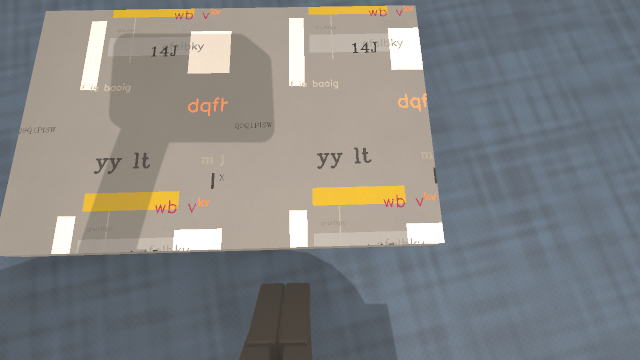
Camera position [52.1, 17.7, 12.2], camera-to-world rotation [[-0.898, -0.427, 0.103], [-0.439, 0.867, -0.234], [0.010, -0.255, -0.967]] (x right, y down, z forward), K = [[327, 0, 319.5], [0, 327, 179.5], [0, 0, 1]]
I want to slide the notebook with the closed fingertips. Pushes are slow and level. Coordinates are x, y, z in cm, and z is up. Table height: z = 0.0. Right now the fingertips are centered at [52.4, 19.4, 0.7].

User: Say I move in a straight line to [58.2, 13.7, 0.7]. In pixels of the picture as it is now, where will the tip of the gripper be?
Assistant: [222, 100]

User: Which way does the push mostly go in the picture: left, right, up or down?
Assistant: up

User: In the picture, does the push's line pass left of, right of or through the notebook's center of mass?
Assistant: Through it

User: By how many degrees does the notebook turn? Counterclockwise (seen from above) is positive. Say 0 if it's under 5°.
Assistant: 0

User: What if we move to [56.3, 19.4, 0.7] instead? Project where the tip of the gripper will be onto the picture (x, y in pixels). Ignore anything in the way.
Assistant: [183, 257]

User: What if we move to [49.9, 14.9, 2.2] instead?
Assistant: [421, 215]
